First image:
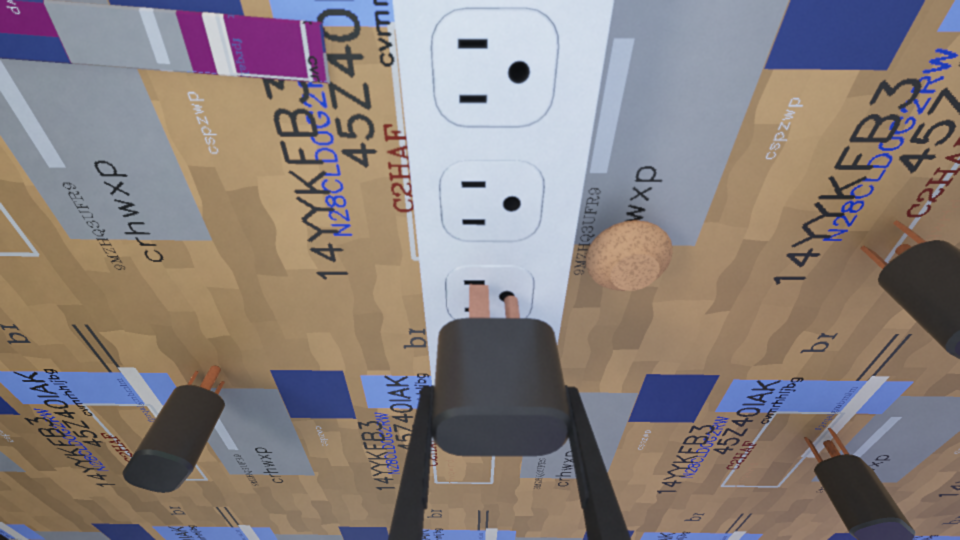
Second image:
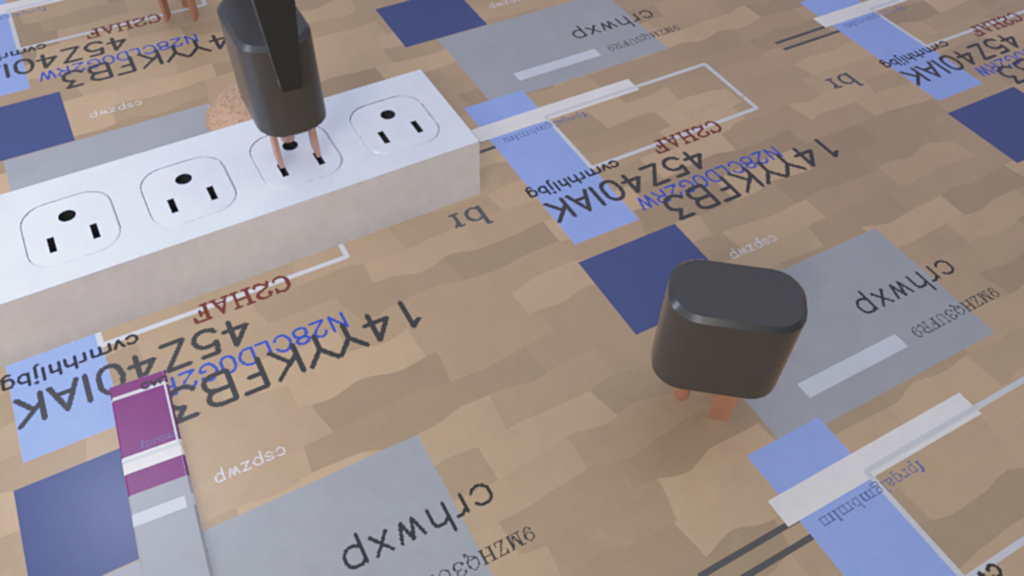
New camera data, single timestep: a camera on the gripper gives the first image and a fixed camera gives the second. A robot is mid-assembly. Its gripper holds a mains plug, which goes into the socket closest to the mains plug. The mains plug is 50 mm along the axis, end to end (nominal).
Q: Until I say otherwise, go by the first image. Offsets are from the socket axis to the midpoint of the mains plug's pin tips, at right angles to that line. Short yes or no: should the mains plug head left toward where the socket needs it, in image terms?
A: Yes
